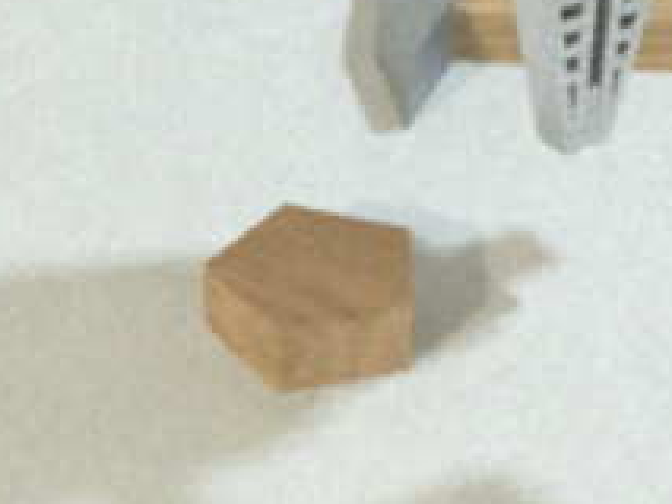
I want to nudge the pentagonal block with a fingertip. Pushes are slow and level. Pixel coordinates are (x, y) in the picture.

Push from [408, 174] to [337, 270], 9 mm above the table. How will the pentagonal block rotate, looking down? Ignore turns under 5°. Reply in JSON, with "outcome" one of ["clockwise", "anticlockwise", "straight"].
{"outcome": "straight"}
